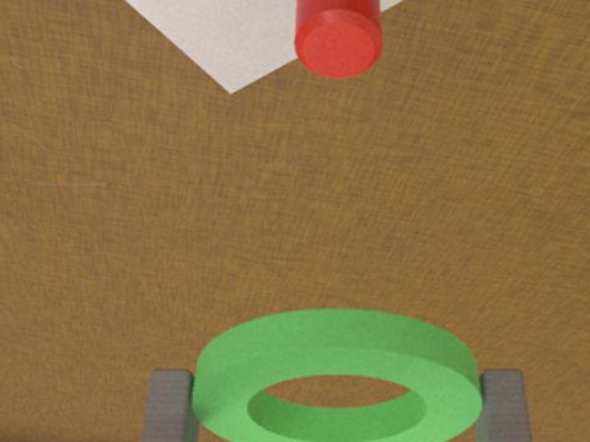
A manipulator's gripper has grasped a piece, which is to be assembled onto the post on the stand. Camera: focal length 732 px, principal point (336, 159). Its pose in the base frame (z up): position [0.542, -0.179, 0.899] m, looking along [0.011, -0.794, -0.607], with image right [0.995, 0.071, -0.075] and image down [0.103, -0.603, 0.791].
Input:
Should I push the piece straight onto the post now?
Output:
Yes. It's lined up and straight, so push it straight on.
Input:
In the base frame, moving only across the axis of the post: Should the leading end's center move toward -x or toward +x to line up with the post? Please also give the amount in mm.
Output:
+x, 0.3 mm
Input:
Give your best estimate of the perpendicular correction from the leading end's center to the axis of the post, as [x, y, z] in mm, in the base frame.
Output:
[0.3, -0.1, 0.0]
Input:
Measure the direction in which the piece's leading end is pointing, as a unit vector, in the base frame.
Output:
[-0.07, -0.05, -1.00]
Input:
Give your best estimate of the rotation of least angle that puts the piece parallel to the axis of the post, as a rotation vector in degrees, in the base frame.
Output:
[0, 0, 0]
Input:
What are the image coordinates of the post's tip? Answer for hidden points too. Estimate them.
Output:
(338, 51)
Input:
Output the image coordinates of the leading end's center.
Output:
(337, 374)
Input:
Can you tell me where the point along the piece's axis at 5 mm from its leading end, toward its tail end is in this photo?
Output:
(336, 404)
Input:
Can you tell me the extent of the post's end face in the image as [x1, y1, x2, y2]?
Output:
[302, 22, 374, 77]
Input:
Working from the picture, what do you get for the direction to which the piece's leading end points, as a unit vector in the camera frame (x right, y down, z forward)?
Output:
[0.00, -0.76, 0.65]
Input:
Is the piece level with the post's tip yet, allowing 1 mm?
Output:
no
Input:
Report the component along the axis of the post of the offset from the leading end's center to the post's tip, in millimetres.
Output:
79.3 mm
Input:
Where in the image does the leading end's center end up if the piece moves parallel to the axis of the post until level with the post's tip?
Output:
(337, 50)
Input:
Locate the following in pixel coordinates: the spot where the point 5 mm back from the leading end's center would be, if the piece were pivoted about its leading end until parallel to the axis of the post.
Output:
(337, 404)
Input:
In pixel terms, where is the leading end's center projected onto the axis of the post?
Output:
(338, 375)
